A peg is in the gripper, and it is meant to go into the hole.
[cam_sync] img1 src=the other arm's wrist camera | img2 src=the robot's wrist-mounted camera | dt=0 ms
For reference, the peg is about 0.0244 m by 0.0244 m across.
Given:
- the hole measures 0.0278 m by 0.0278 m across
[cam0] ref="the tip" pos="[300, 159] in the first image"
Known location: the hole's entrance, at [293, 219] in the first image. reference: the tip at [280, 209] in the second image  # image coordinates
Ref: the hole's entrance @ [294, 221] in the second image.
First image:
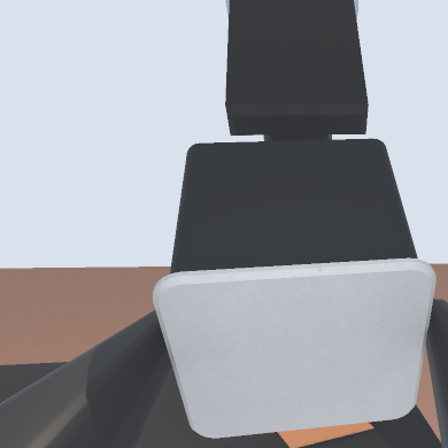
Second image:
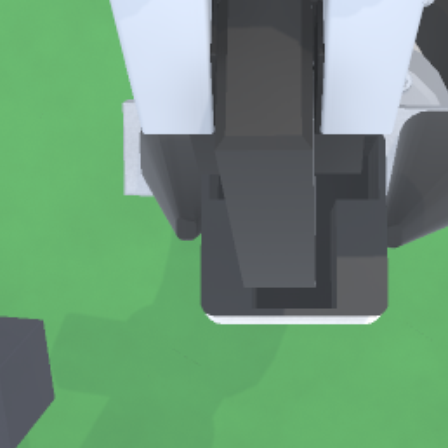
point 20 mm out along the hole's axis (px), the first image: [288, 153]
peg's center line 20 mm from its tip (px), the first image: [296, 87]
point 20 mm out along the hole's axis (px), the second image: [294, 211]
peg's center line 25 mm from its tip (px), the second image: [274, 149]
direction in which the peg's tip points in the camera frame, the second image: [0.04, 0.42, 0.91]
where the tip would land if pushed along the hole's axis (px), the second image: [281, 217]
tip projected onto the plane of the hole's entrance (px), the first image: [305, 216]

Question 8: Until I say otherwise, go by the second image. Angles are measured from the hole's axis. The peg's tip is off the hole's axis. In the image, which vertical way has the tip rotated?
Down

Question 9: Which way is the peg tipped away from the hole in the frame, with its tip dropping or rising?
dropping

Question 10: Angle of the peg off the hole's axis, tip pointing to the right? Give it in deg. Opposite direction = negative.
1

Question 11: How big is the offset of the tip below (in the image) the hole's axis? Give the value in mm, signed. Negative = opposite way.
-0.6

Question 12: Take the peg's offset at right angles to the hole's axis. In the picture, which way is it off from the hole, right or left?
left

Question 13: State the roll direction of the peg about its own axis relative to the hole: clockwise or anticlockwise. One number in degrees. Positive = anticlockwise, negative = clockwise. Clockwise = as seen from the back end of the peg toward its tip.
0

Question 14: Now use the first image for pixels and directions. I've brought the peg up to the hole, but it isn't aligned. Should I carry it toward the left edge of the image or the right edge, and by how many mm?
The left edge, 2.1 mm

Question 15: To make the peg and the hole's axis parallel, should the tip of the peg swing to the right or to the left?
right
